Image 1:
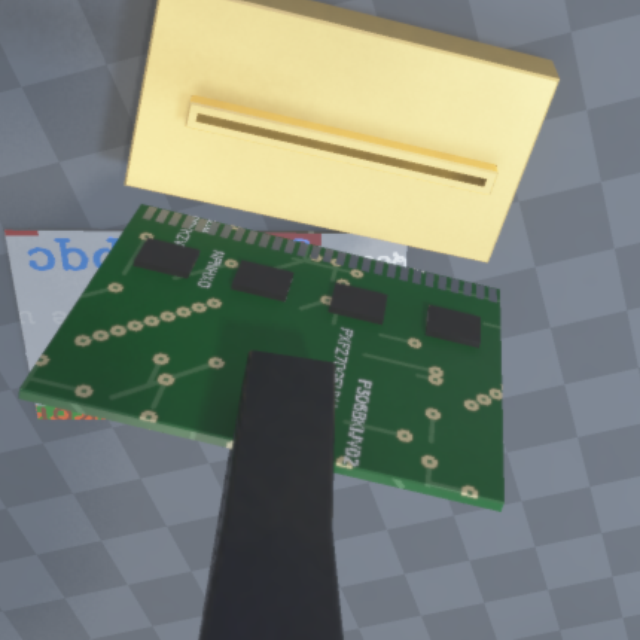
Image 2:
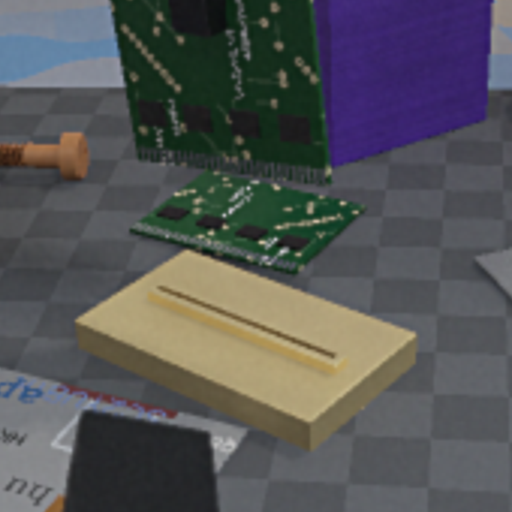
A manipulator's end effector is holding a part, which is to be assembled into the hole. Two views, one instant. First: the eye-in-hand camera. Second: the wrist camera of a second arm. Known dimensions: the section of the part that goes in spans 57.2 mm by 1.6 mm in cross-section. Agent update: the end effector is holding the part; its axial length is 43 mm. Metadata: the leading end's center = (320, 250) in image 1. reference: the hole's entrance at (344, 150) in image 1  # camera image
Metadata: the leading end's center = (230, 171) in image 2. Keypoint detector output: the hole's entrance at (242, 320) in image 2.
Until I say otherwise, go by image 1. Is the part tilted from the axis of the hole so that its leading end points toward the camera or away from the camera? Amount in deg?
away, 3.1°
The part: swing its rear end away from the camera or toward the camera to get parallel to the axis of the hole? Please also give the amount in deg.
away, 3.1°
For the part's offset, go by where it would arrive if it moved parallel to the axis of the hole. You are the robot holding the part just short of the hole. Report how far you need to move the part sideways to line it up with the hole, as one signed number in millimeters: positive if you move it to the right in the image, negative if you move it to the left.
+3 mm
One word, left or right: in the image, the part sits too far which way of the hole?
left
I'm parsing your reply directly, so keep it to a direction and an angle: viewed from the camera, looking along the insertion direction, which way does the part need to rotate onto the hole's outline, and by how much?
clockwise 3.0°
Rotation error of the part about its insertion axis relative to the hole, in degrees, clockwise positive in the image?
-3.0
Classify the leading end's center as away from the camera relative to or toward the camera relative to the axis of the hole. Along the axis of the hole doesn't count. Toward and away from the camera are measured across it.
toward
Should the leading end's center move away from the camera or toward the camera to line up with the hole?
away
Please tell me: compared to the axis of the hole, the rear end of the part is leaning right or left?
left
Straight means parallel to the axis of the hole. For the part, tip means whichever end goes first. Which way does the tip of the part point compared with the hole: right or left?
Right
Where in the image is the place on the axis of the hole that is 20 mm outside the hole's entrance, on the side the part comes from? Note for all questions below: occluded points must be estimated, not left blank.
(342, 207)
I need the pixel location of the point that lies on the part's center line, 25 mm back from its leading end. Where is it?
(290, 351)
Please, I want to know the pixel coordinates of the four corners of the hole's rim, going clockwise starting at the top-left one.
(200, 113), (484, 178), (481, 186), (198, 122)
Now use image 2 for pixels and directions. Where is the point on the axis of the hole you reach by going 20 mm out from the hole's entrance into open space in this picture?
(238, 250)
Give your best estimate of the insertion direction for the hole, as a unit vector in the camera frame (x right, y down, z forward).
[0.06, 0.81, 0.58]
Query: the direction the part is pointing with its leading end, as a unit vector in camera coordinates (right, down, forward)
[0.14, 0.86, 0.49]
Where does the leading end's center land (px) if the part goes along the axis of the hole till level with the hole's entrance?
(239, 309)
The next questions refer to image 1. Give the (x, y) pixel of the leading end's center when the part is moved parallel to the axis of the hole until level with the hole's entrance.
(328, 131)
